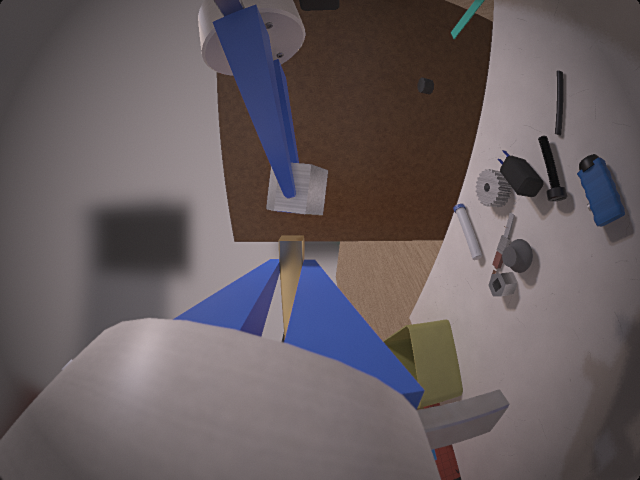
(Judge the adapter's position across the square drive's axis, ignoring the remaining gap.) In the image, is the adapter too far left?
No

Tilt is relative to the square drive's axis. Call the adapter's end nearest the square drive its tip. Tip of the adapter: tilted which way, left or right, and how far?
7° to the left

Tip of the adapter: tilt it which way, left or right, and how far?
7° to the right

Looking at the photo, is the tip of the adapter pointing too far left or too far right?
It's pointing too far left.

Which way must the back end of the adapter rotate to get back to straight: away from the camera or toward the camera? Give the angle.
Toward the camera, 6°
